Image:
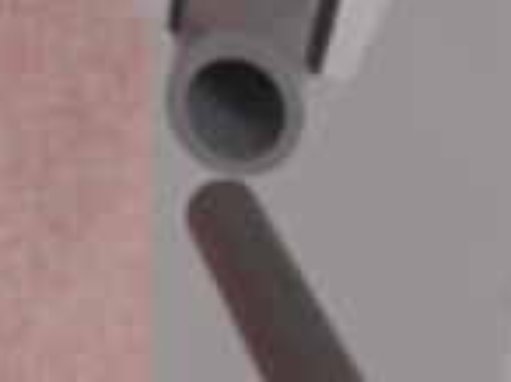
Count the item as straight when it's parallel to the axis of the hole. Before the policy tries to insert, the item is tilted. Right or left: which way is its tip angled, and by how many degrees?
Left, 18 degrees
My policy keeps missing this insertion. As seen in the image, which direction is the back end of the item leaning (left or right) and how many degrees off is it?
Right, 18 degrees
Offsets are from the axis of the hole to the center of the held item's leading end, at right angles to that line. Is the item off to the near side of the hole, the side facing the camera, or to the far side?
far
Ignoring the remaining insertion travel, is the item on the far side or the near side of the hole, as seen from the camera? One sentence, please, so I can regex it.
It is on the far side.
